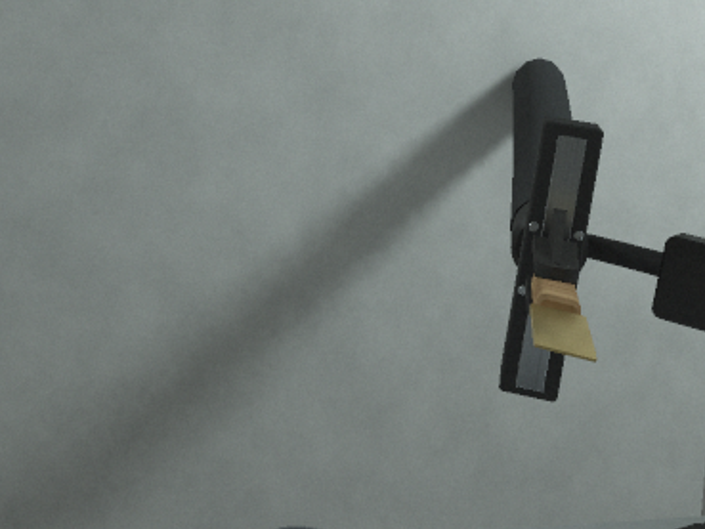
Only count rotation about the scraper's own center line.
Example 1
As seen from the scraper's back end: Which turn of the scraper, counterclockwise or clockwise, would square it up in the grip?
clockwise
